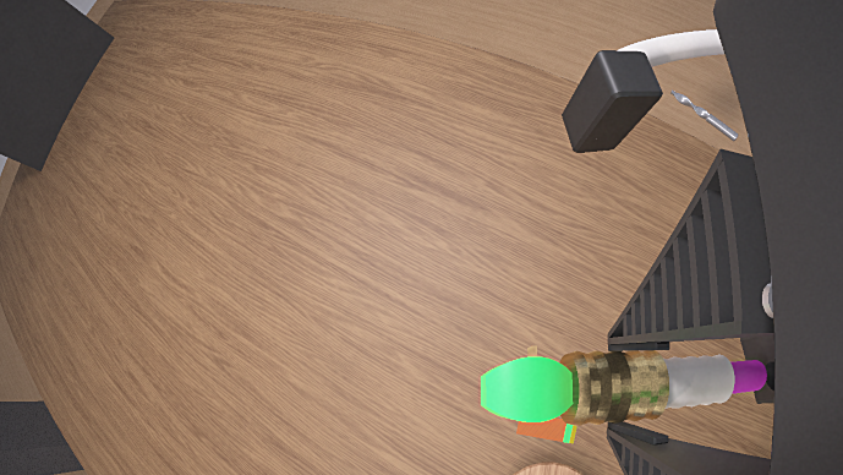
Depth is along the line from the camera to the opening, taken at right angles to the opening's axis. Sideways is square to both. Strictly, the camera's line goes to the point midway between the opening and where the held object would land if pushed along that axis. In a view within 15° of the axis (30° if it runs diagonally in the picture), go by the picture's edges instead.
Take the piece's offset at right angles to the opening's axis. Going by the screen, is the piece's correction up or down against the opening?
The correction is down on the screen.
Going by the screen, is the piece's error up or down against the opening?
The error is up on the screen.
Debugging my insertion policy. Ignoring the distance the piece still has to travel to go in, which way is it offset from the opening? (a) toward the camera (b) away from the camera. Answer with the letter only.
b
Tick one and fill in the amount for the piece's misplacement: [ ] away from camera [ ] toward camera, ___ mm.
Away from camera, 4 mm
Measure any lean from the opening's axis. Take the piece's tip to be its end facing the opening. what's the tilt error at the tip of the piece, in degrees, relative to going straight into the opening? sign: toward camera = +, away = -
-8°
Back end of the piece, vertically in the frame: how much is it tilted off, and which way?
13°, up
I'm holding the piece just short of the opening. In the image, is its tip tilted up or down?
Down
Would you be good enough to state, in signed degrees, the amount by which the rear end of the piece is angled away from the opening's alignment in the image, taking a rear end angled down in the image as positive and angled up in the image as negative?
-13°
